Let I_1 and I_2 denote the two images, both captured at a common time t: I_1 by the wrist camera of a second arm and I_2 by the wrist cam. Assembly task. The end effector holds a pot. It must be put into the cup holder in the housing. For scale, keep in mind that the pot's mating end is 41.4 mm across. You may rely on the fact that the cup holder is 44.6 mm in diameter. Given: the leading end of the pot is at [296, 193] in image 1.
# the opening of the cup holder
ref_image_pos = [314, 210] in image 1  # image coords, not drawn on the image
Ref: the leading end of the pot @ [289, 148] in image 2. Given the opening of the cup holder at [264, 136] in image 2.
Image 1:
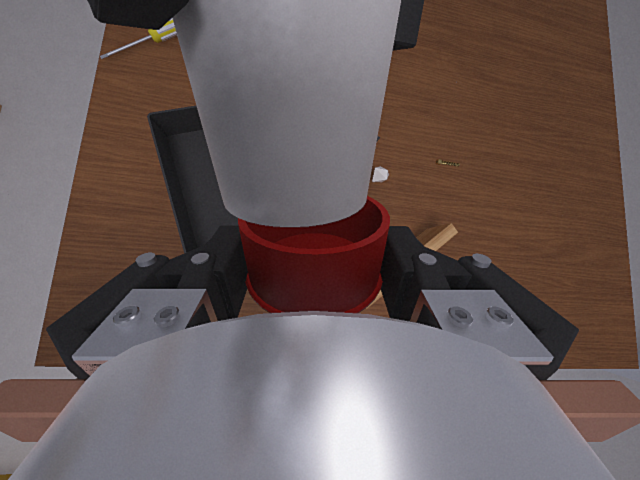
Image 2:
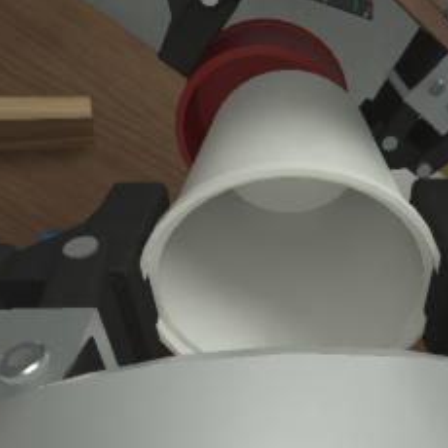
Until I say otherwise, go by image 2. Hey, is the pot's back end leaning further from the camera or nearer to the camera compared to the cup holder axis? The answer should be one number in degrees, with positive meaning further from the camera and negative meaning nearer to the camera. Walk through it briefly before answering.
If it were straight, the pot would be seen about 26° from end-on
It's seen about 26° from end-on
Its back end leans 26 - 26 = 0°
So: 0
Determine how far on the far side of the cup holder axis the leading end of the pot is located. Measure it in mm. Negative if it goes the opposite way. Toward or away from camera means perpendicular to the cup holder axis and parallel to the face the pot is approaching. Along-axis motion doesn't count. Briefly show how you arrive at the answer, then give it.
Image 2: leading end at [289, 148], cup holder at [264, 136]
Image 1: leading end at [296, 193], cup holder at [314, 210]
Let g be the gap along the axis, d the offset away from image 2's camera, and s the offset to the right in image 2
s ≈ 6.9 mm
In image 2 it looks 2.4 mm out along the axis: 0.42 g + 0.91 d - 0.06 s = 2.4
In image 1 it looks 5.3 mm out along the axis: 0.9 g + 0.35 d - 0.25 s = 5.3
Solving: g = 8.0 mm, d = -0.6 mm
So: -0.6
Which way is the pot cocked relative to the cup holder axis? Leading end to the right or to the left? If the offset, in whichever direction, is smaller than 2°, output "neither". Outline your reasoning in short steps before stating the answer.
Leading end at [289, 148]
50 mm back along its center line: [291, 278]
If it were straight, that would be at [291, 278]
The difference has a component of 0.0 px to the left
At about 5.83 px/mm, that's 0.0 / 5.83 = 0.0 mm
Its back end leans asin(0.0 / 50) = 0° that way
So: neither
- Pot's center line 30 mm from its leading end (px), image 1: [290, 68]
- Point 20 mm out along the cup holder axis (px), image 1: [314, 147]
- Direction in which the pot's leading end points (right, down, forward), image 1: [0.00, 0.84, 0.54]
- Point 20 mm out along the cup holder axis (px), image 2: [261, 171]
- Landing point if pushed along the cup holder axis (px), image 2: [289, 136]
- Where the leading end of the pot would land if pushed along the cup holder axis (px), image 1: [297, 216]
